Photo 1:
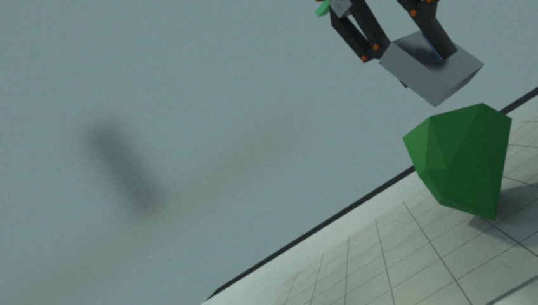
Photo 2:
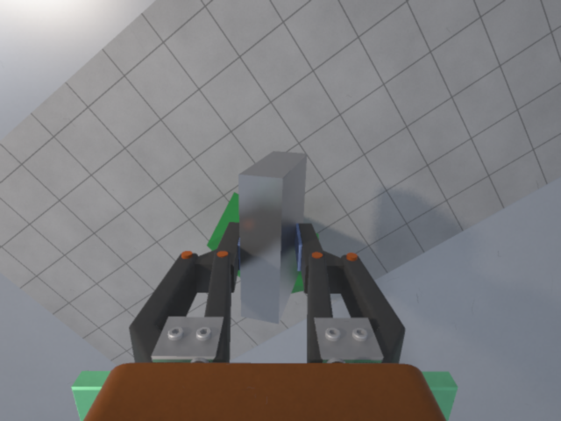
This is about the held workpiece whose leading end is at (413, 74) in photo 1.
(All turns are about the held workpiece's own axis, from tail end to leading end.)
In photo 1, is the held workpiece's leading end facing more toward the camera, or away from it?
Toward
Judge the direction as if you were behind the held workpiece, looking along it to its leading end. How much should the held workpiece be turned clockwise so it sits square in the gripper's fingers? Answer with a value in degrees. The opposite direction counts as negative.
-16
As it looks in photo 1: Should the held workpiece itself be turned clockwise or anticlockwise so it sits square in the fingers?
Clockwise
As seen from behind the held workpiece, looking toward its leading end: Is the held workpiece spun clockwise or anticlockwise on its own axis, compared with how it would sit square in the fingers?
Clockwise
